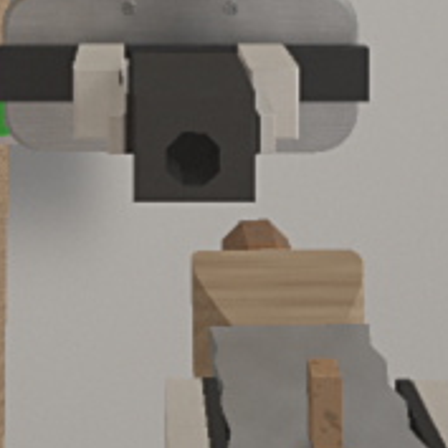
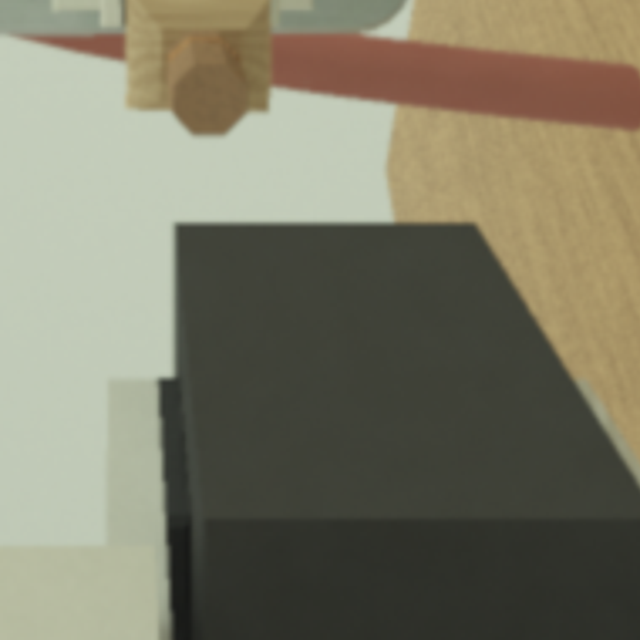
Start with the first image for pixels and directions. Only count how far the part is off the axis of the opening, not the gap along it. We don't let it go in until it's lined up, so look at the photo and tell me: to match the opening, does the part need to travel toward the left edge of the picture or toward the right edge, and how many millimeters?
Toward the left edge, 8 mm
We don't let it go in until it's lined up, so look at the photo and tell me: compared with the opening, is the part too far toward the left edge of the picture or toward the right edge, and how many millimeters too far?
Toward the right edge, 8 mm
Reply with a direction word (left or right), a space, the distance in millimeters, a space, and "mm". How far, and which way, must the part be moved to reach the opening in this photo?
left 8 mm
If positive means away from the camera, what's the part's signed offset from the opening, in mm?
-4 mm
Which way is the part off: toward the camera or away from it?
Toward the camera, 4 mm.
